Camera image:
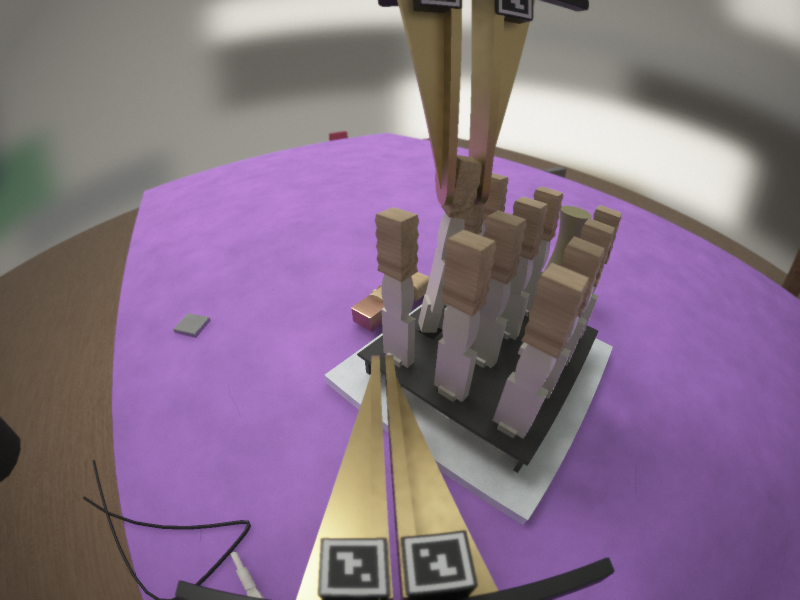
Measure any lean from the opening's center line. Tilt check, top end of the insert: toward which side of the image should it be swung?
Left
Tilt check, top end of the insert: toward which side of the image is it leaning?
Right
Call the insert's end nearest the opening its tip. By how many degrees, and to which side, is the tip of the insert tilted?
9° to the left
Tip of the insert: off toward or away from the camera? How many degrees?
Toward, 2°
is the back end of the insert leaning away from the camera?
yes
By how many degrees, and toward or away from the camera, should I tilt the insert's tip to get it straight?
2 degrees, away from the camera.
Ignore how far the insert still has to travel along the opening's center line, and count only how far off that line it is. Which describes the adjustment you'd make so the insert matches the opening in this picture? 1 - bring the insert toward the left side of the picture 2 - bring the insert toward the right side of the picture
2
